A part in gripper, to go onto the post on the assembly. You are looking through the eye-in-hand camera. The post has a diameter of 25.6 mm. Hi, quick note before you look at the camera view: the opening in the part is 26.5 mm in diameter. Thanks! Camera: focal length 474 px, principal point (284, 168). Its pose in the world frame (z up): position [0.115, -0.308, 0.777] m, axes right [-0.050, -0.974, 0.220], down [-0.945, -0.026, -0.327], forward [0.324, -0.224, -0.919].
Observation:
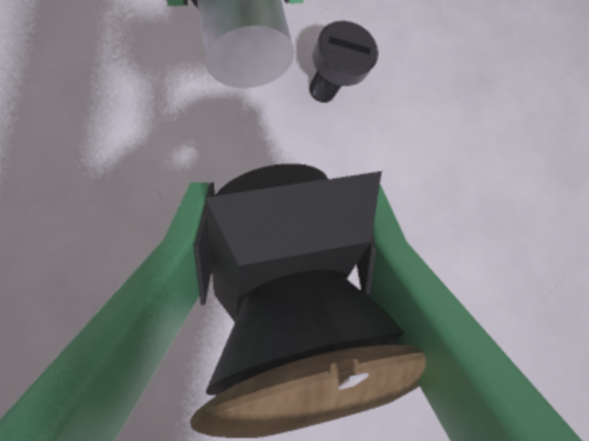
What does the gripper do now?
Tilt the part's back end 3° left and 2° away from the camera, pivoting on its leading end. Move the part 1.4 mm right and 6.3 mm towards the camera. Then guide it straight on.
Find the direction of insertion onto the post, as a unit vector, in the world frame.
[0.98, 0.09, -0.19]
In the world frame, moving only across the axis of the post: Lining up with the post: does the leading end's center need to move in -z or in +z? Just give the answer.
+z
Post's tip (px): (250, 59)
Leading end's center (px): (271, 195)
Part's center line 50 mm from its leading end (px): (322, 406)
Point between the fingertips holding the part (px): (285, 210)
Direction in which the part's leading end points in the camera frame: [-0.23, -0.83, 0.50]
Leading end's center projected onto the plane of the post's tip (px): (248, 74)
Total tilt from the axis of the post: 3°
